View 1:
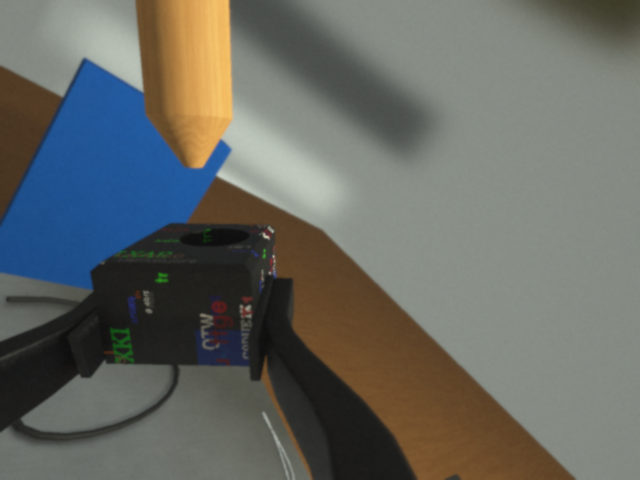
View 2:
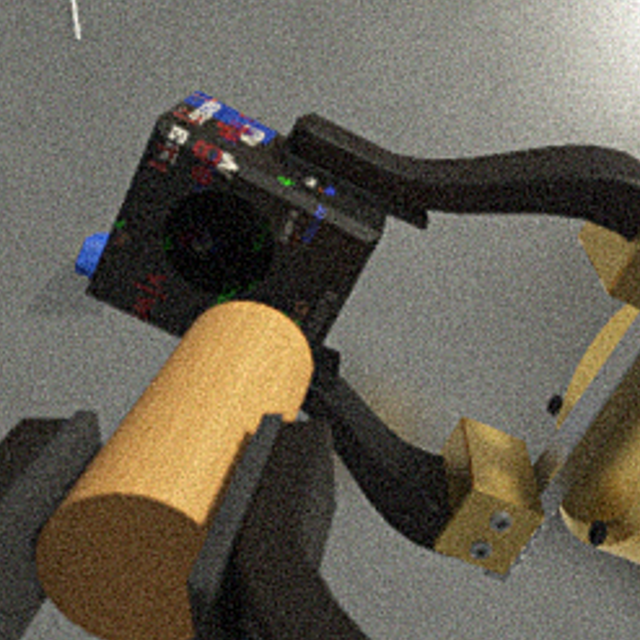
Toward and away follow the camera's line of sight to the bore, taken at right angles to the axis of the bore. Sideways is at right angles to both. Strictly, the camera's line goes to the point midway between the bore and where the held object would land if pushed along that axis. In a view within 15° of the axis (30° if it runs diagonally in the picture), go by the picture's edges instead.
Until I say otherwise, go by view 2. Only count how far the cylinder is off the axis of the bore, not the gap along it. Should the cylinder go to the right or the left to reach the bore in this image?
The left
